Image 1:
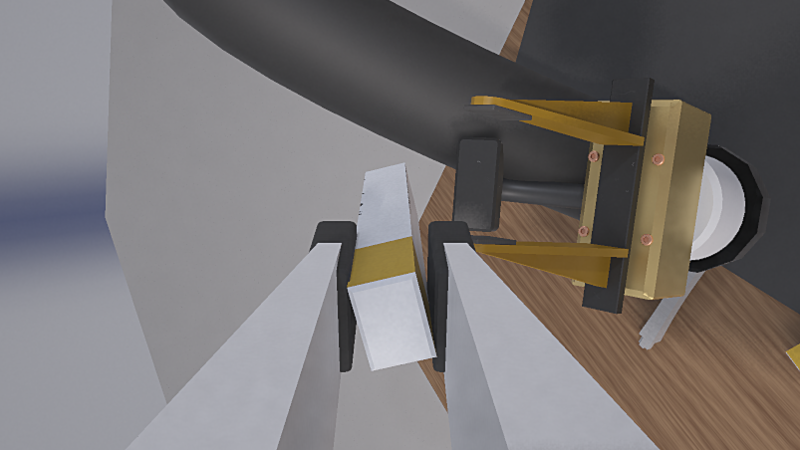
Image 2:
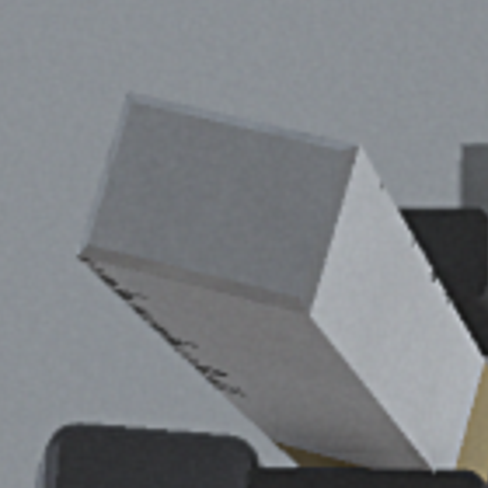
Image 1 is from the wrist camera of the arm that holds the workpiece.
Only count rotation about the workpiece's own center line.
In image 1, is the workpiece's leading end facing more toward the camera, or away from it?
Away
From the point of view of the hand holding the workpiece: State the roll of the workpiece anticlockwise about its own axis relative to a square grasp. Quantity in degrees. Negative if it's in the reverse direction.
13.9
